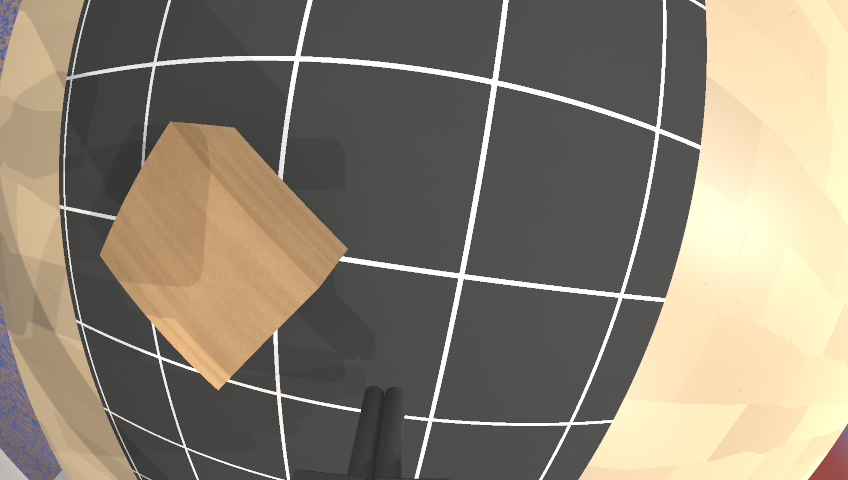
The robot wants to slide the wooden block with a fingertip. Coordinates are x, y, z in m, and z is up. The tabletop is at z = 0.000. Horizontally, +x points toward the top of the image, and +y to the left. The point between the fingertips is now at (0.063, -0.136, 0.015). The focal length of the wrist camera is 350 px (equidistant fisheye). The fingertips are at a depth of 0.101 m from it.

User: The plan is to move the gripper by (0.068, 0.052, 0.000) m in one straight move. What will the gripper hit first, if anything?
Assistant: The wooden block

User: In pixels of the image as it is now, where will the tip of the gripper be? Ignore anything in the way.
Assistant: (199, 183)
